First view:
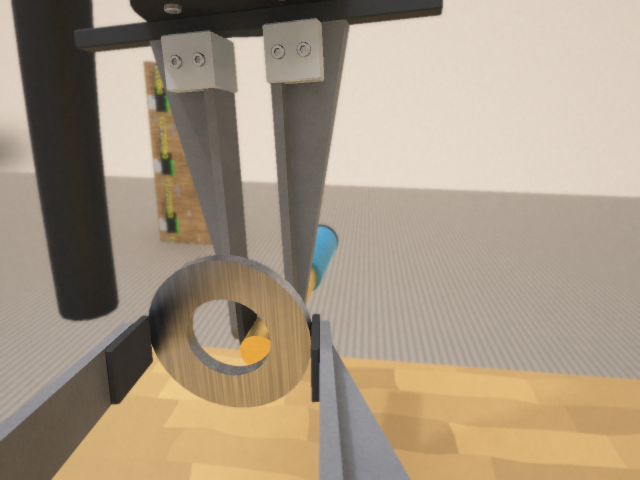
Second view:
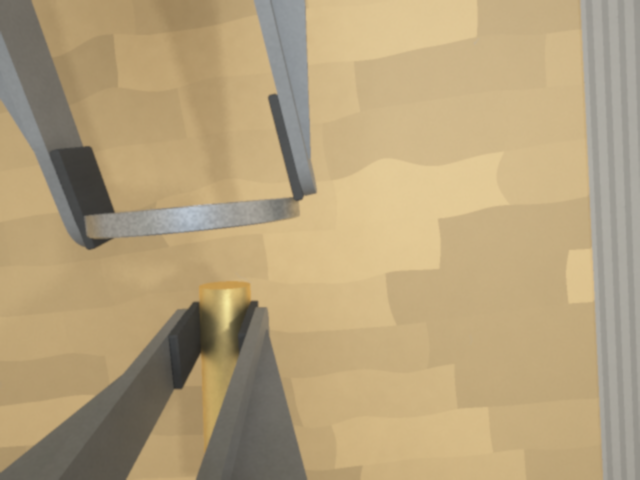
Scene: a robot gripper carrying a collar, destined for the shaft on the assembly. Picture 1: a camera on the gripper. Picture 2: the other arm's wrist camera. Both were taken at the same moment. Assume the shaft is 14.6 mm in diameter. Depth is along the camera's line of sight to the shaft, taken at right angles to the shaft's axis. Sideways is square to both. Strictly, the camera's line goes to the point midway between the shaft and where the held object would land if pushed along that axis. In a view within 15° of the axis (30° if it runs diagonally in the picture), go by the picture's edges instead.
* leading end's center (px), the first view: (233, 330)
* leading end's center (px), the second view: (200, 224)
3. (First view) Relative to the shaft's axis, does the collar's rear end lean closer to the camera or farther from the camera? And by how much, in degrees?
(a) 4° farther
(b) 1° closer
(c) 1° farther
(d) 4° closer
d
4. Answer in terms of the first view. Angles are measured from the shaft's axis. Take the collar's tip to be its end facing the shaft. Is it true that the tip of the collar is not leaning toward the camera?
Yes
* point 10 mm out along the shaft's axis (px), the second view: (224, 250)
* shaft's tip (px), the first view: (259, 353)
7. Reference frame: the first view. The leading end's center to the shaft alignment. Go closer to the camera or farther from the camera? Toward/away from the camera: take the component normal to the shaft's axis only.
farther
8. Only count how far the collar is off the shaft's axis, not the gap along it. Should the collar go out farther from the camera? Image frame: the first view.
Yes
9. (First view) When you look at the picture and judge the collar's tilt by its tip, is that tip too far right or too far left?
The tip is too far left.
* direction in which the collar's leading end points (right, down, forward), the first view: [0.14, -0.34, 0.93]
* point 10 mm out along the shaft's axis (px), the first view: (249, 372)
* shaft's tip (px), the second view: (225, 285)
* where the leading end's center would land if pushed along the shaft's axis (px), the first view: (254, 299)
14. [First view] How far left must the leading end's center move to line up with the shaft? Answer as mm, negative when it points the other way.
-11.1
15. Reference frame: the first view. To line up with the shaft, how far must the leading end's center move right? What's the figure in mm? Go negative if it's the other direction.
+11.1
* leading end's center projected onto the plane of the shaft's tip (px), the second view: (202, 299)
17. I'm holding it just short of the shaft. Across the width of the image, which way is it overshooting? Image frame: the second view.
To the left.
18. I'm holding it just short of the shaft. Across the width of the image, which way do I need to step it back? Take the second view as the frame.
To the right.
